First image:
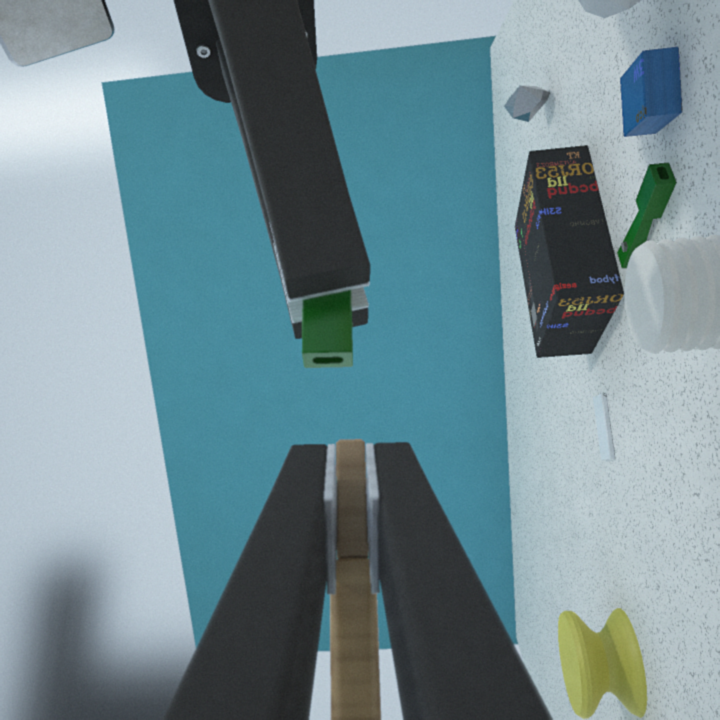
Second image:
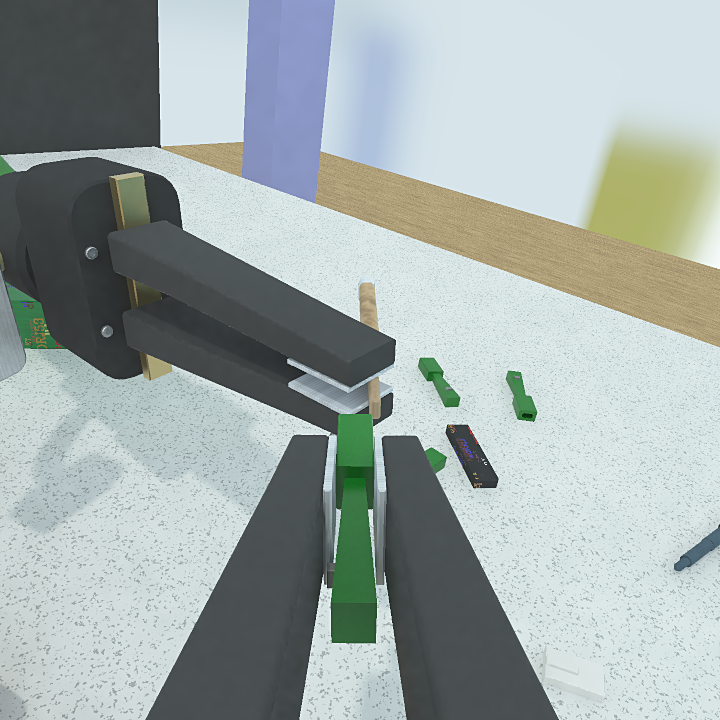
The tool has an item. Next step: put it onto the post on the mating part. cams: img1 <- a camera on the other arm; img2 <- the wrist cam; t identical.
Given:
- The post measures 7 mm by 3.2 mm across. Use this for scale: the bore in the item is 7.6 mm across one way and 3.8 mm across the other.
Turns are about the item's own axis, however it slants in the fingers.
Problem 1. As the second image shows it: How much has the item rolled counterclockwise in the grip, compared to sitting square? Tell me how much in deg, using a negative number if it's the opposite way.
0
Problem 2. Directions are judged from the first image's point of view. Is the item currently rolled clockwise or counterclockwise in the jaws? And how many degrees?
0°
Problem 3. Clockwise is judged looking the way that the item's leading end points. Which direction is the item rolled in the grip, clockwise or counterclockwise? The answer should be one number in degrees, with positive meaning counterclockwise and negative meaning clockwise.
0
